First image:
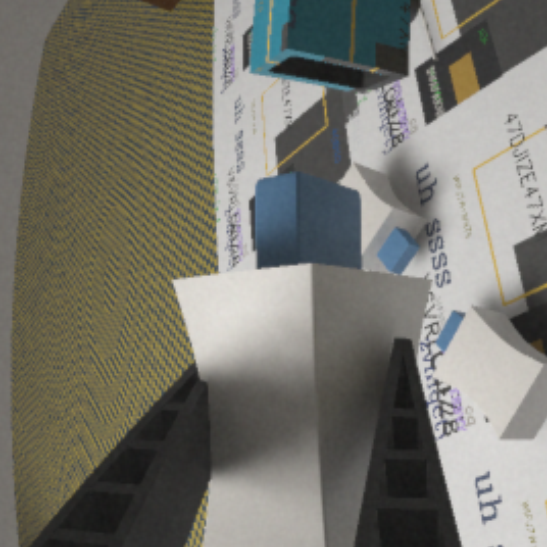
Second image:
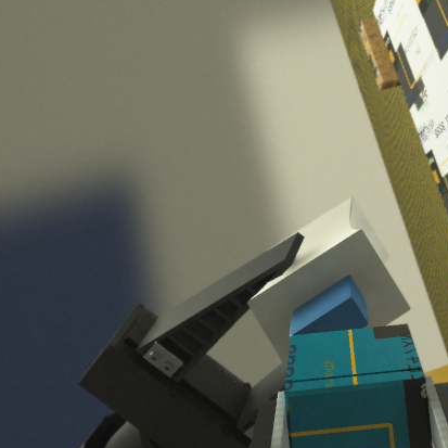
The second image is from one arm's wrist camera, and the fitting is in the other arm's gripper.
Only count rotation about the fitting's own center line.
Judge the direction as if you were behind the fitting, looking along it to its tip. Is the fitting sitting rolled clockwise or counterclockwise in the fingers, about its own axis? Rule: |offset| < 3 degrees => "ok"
counterclockwise
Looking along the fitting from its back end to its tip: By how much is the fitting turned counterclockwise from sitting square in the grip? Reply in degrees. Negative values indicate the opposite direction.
21
